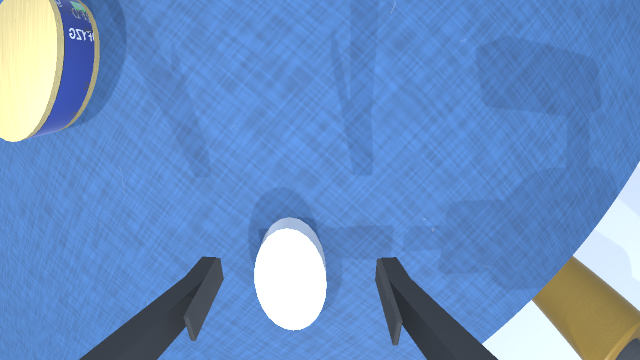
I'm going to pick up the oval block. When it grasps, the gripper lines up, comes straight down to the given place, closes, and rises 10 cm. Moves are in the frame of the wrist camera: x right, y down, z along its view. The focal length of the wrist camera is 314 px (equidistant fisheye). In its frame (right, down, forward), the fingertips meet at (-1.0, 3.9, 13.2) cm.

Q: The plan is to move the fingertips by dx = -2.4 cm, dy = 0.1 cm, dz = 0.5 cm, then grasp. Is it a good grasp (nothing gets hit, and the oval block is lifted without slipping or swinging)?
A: No
